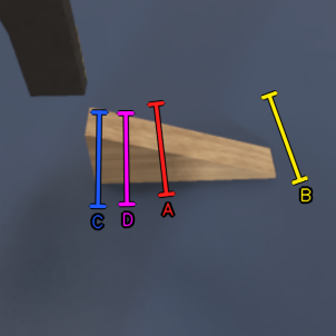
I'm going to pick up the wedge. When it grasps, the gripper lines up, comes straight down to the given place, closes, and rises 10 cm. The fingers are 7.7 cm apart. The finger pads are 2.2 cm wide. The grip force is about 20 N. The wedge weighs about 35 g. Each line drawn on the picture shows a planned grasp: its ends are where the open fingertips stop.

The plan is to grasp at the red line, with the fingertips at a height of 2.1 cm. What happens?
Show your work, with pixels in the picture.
Open fingertips: (156, 103) and (166, 194)
Way in: clear.
The fingers overlap it by 1.2 cm from their tips.
Width at the pads: 2.4 cm
Once gripped, the pads press on it head-on.
Weight: about 35 g
Center of mass: (159, 152), 0.0 cm horizontally from the middle of where it's gripped
The pads can hold that.
Answer: It's held firmly, and lifts cleanly.
